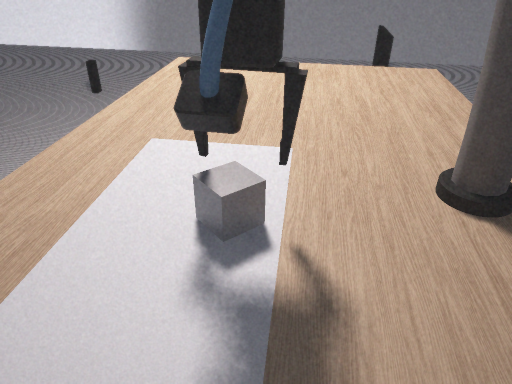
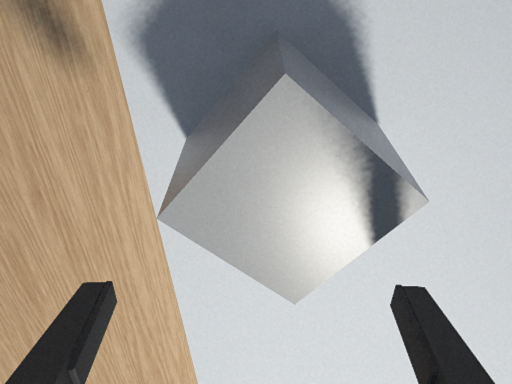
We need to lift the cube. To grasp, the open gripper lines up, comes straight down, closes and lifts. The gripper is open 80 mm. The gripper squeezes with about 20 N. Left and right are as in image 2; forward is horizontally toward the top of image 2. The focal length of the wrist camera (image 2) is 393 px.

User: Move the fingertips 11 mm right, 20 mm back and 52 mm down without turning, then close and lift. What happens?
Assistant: It slips out as the fingers close.

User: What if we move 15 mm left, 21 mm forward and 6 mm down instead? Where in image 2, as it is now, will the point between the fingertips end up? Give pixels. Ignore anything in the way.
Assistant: [200, 222]

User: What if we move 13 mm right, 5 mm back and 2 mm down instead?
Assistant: [299, 300]

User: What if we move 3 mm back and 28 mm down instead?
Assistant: [254, 238]

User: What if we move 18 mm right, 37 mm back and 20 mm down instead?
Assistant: [303, 323]

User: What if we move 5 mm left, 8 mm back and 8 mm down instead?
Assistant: [238, 291]

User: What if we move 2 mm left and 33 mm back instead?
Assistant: [249, 362]

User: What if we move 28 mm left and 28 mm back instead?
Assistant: [168, 353]

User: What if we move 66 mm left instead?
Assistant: [26, 291]
